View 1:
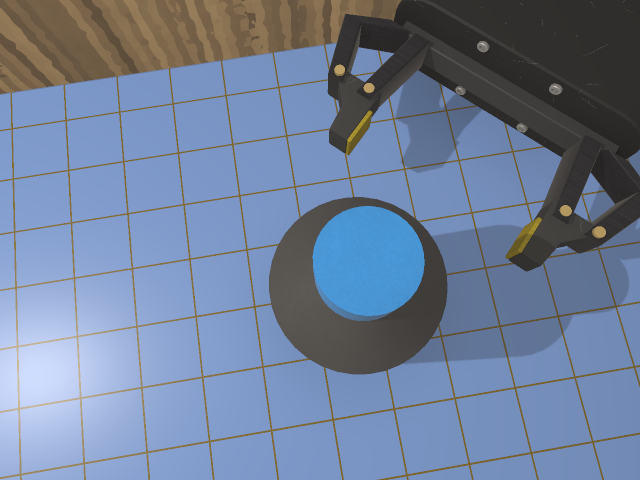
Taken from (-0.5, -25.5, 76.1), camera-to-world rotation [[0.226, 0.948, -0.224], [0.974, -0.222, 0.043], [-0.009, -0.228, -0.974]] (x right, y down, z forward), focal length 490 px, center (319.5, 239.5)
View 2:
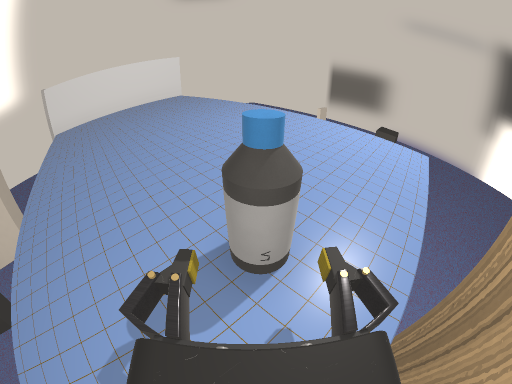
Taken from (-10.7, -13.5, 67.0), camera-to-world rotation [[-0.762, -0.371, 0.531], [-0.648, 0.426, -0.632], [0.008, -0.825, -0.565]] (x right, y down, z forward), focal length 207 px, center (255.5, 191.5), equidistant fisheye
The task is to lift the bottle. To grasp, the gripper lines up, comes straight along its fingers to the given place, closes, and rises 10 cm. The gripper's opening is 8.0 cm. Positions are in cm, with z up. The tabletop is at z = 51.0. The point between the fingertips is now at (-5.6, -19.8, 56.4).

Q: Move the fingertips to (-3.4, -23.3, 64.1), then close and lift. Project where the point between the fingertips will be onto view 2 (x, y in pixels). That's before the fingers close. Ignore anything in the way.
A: (270, 116)

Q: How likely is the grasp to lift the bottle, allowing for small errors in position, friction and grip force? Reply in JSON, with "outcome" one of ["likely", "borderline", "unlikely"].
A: {"outcome": "unlikely"}

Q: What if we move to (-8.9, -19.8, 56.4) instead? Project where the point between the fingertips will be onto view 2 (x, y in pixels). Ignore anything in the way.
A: (301, 284)

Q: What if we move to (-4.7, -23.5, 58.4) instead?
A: (282, 201)
